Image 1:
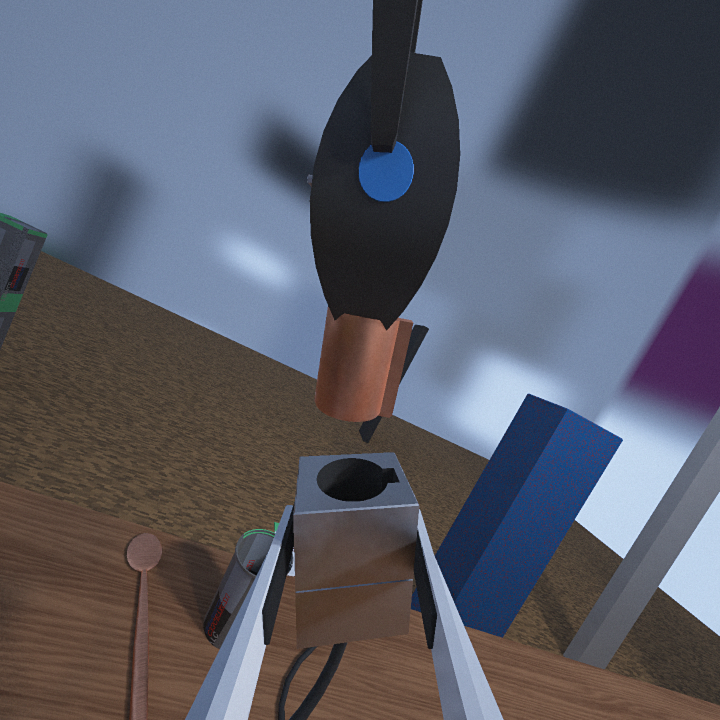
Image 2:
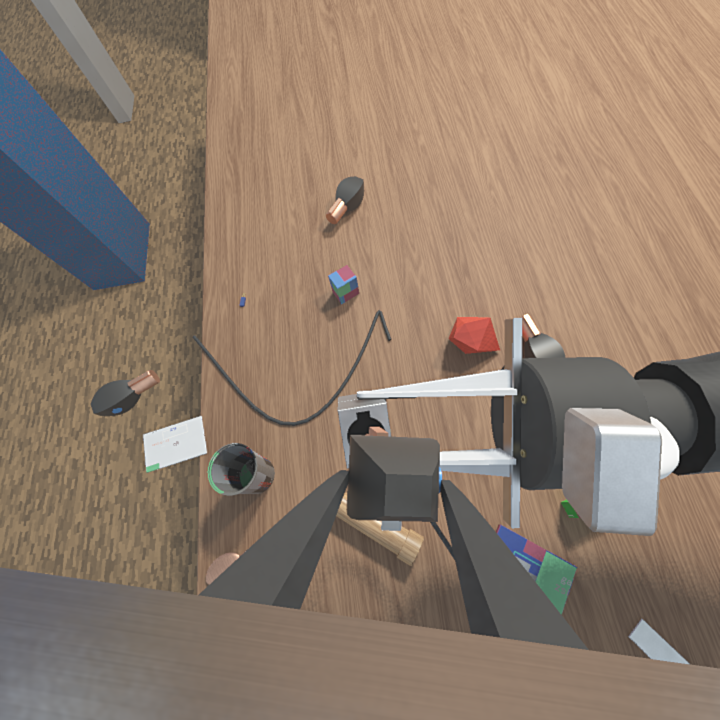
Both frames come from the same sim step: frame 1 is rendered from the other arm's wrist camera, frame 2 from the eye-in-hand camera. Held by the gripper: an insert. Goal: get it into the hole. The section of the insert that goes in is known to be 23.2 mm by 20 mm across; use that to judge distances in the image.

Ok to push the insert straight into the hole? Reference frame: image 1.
Not yet. Tilt the insert's tail end 8° left and 3° away from the camera, pivoting on its tip. Turn it 12° counterclockwise, as seen from its tail end. Move the insert 0.0020 m right and 0.0015 m away from the camera. Then guide it straight in.
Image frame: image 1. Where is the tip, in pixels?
(347, 405)
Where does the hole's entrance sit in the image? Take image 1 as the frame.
(352, 477)
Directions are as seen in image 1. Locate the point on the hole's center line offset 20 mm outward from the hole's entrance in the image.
(353, 419)
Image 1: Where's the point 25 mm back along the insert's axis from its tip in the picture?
(362, 323)
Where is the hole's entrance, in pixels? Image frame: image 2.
(366, 436)
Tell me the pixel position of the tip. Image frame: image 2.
(372, 452)
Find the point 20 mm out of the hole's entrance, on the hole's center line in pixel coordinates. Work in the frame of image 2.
(369, 446)
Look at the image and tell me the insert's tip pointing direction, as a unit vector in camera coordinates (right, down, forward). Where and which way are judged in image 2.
[-0.10, 0.08, 0.99]
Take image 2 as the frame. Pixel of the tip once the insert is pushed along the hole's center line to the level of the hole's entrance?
(369, 439)
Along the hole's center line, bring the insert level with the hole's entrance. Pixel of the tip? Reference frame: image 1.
(346, 480)
